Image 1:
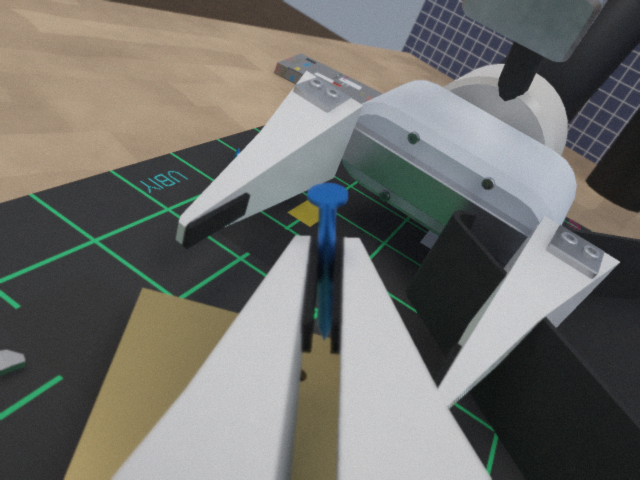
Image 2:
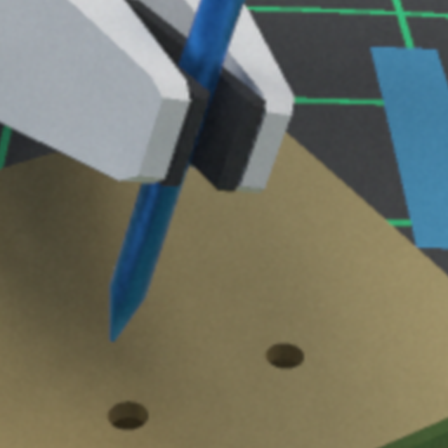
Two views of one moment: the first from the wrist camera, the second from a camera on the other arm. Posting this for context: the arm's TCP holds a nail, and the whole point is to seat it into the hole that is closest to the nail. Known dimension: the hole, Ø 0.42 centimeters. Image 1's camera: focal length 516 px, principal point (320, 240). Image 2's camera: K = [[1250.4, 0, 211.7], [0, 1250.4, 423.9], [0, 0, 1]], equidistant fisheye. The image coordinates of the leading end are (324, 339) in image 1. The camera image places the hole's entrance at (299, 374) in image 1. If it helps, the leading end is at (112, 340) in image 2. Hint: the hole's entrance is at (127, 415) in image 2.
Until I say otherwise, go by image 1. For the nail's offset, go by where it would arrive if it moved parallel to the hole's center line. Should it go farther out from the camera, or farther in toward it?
Farther in toward the camera, 2.1 mm.
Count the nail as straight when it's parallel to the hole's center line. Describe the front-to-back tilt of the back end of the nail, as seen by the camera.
Leaning toward the camera
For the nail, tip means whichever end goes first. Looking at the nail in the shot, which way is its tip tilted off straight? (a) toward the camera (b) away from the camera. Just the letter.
b
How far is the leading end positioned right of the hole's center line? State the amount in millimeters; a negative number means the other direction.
+1.3
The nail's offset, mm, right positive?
1.3 mm
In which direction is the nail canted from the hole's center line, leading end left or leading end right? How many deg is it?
right, 18°
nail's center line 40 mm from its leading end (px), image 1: (327, 199)
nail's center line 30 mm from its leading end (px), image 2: (209, 38)
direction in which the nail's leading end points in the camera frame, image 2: [-0.30, 0.81, 0.50]
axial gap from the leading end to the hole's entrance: 12.1 mm
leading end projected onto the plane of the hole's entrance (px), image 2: (116, 431)
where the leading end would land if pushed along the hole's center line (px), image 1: (306, 371)
